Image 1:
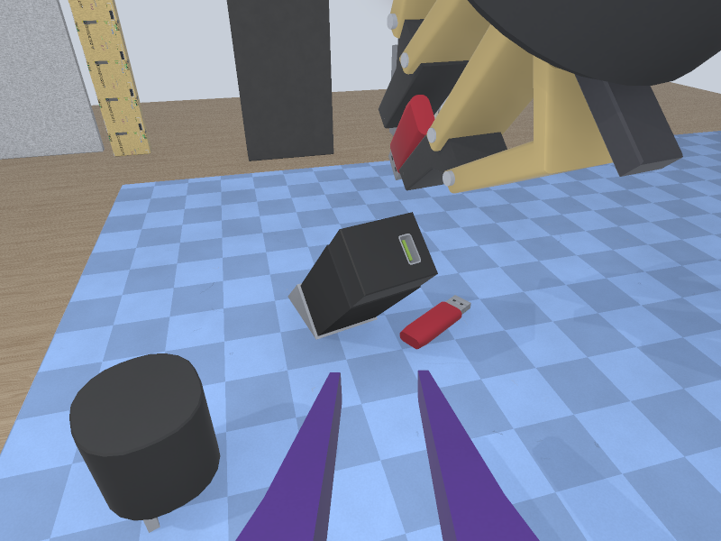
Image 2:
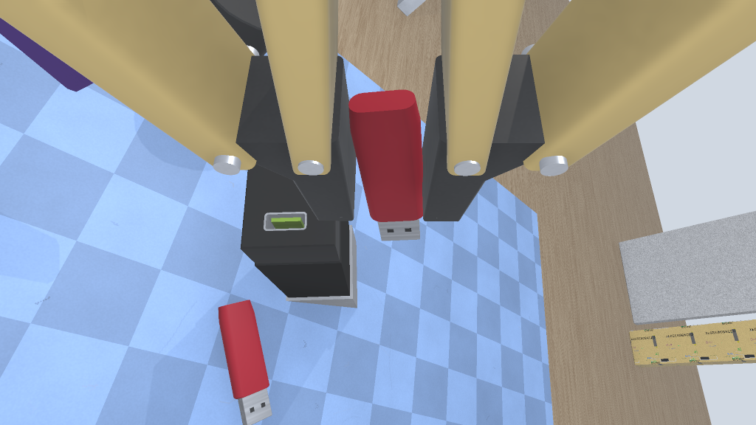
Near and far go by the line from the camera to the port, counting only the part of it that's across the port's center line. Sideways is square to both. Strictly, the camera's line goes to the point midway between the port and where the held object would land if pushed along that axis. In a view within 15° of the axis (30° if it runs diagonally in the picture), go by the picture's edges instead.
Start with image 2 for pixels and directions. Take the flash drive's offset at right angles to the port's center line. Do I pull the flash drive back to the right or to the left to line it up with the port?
left
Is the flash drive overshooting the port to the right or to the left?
right
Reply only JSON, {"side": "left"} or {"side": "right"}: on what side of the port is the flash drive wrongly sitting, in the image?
{"side": "right"}
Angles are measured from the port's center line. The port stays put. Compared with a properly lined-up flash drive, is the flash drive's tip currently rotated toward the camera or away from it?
The tip is rotated 17° toward the camera.
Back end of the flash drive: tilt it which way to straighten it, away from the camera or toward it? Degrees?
Toward the camera, 17°
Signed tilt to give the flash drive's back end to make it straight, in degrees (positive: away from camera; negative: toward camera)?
-17°
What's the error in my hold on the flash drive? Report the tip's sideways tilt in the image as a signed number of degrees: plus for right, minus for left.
4°
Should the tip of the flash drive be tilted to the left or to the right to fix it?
The tip should be tilted to the left.
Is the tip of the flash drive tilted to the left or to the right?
The tip is tilted to the right.
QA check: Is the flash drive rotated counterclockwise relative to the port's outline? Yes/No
No
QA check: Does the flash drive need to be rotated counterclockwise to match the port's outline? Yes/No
Yes
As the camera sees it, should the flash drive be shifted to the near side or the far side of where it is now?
the far side
